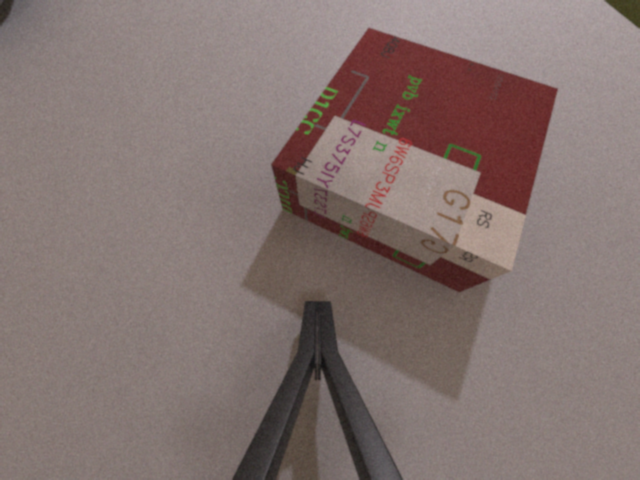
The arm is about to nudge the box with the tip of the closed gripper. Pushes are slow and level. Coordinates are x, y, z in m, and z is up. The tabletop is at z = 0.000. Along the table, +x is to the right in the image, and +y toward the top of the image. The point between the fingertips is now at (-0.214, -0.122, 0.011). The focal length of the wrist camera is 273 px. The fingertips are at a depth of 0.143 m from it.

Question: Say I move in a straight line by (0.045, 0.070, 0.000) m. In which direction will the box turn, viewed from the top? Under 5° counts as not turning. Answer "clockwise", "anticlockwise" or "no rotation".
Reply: no rotation

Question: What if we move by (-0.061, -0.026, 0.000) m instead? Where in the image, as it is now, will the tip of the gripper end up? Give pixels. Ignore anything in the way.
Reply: (192, 362)

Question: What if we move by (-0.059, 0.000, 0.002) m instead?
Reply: (204, 308)

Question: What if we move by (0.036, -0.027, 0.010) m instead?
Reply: (397, 367)

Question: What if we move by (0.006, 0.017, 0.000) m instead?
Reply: (329, 277)
